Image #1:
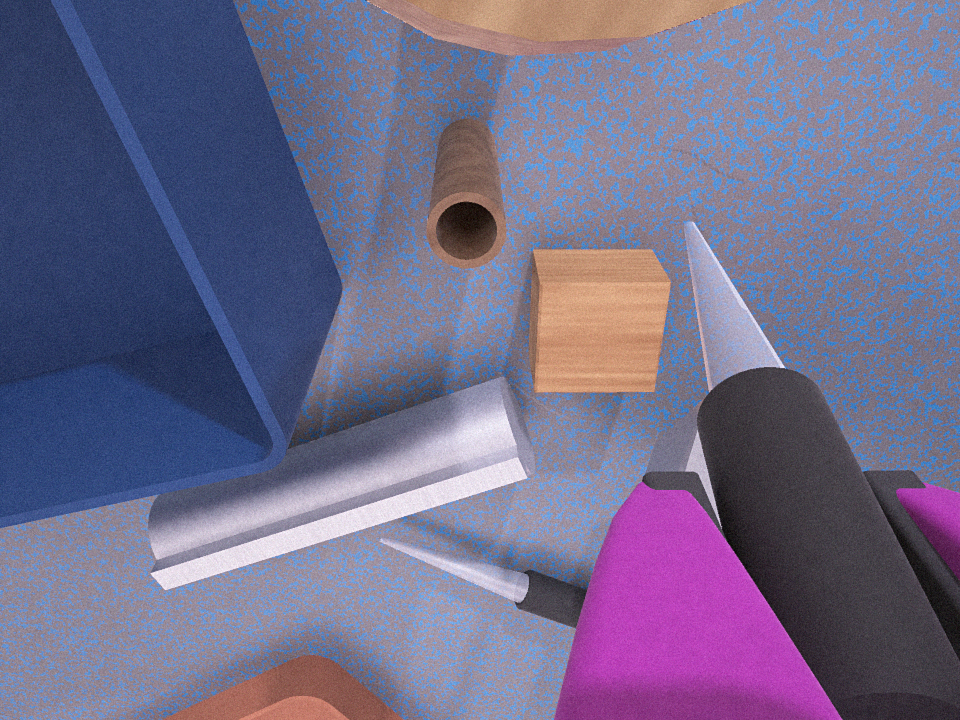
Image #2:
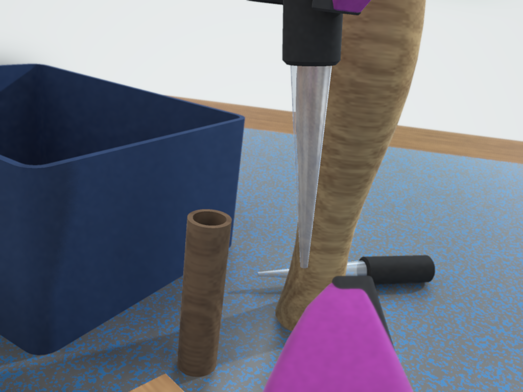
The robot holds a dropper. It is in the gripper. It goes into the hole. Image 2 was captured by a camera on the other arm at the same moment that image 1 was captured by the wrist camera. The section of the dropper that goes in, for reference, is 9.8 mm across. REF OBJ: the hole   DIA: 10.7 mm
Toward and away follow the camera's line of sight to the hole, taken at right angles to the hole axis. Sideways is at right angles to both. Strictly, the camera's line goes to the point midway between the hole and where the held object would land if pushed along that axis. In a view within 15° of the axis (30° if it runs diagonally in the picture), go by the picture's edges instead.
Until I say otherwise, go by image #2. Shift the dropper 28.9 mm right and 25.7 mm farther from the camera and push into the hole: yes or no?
No. That move goes the wrong way. Tilt the dropper's rear end 7° right and 2° closer to the camera, pivoting on its tip. Shift the dropper 28.9 mm left and 25.7 mm farther from the camera. Then push it straight in.
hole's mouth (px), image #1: (466, 231)
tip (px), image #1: (689, 226)
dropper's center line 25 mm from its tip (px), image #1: (714, 295)
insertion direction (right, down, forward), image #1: [-0.01, -0.51, 0.86]
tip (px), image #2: (304, 266)
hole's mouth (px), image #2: (209, 218)
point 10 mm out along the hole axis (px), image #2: (212, 188)
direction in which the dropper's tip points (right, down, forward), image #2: [0.00, 0.95, 0.32]
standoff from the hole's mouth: 1.2 mm
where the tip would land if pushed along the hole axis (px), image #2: (303, 270)
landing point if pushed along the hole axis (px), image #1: (687, 224)
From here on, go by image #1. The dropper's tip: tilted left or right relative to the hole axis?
right
